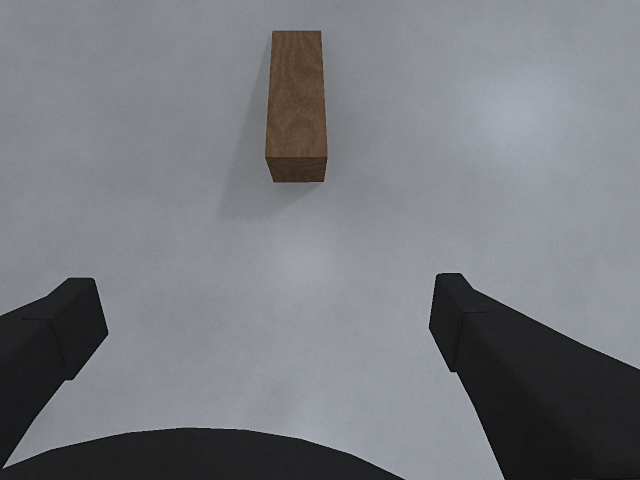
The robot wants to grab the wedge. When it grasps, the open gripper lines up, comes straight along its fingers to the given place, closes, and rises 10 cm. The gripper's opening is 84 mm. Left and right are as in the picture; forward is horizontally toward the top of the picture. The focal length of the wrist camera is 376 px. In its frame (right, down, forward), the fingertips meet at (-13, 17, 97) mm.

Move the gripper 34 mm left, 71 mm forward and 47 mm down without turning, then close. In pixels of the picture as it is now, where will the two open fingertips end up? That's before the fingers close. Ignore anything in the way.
(92, 118) and (304, 118)

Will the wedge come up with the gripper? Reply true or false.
false

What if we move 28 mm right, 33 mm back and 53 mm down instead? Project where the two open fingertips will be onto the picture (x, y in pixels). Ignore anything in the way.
(246, 385) and (462, 381)
